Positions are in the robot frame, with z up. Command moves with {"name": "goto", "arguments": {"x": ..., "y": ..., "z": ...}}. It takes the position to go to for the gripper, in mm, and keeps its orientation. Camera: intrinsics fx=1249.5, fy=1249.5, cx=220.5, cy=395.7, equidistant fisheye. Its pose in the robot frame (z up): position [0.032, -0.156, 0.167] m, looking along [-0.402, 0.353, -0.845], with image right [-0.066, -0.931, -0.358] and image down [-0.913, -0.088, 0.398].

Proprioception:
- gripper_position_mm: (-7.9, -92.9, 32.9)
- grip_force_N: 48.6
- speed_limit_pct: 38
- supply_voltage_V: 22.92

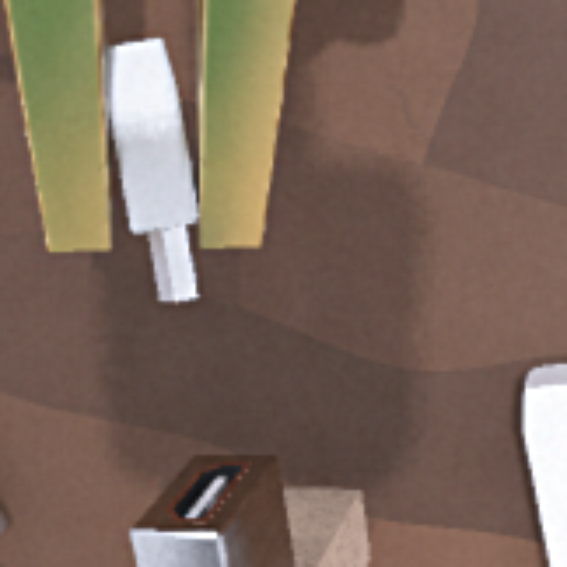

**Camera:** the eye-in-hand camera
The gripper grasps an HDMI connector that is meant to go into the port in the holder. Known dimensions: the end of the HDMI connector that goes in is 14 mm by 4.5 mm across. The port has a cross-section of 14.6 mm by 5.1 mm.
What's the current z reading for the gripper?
32.9 mm
